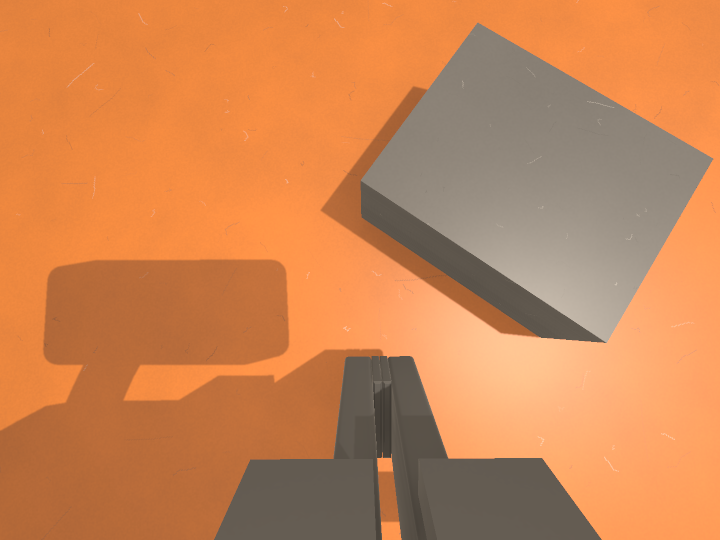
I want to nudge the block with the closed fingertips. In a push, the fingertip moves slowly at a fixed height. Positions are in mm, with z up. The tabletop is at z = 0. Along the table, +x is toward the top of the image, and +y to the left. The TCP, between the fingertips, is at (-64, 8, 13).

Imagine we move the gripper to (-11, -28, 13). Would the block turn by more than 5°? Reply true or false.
false
